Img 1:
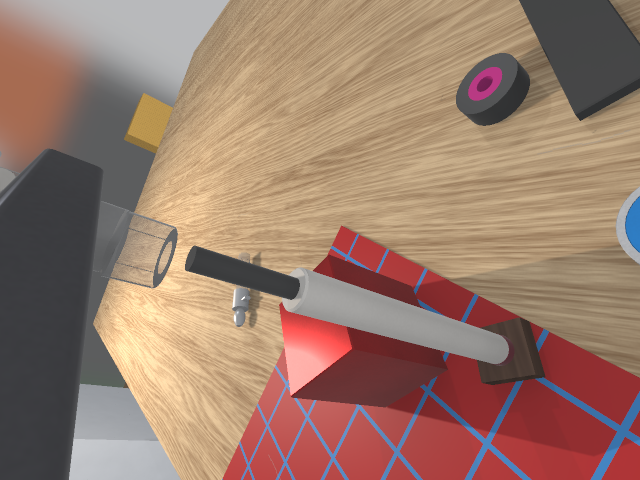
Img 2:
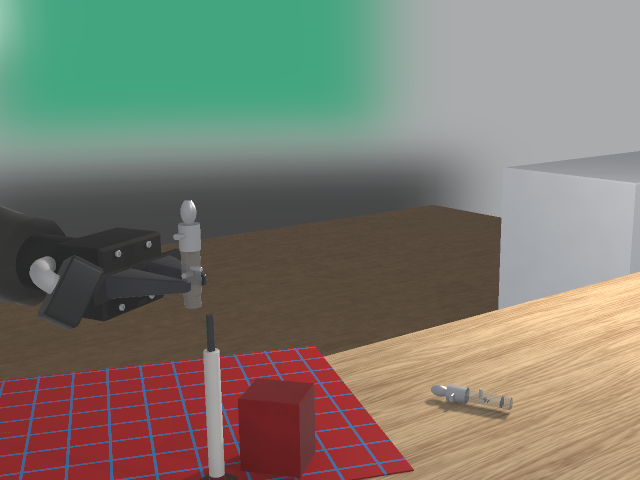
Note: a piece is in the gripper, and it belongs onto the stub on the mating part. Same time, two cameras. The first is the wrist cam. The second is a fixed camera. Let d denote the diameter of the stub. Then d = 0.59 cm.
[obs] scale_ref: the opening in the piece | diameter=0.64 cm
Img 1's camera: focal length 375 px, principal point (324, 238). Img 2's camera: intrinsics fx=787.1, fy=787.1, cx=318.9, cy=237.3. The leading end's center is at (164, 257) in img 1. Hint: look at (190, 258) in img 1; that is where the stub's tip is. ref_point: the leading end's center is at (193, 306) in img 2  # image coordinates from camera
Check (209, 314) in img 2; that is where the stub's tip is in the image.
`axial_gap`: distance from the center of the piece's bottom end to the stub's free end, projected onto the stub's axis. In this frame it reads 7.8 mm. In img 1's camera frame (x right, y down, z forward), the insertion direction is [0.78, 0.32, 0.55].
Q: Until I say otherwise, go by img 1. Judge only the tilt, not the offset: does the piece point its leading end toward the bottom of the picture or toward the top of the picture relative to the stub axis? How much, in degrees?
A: 0 deg

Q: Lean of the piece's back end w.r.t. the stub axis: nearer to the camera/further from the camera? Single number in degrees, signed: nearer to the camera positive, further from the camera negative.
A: 0

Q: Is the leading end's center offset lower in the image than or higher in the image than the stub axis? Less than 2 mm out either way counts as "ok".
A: ok

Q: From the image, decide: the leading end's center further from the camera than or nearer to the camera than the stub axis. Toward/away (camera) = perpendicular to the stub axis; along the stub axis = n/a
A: nearer

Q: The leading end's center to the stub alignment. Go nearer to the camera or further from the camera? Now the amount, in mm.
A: further, 11.9 mm
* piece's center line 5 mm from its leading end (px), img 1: (136, 249)
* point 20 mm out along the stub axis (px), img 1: (90, 228)
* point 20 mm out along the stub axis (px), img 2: (208, 288)
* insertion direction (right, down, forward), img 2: [0.01, 0.98, 0.21]
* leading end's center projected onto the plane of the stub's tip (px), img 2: (193, 316)
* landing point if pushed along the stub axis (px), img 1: (205, 269)
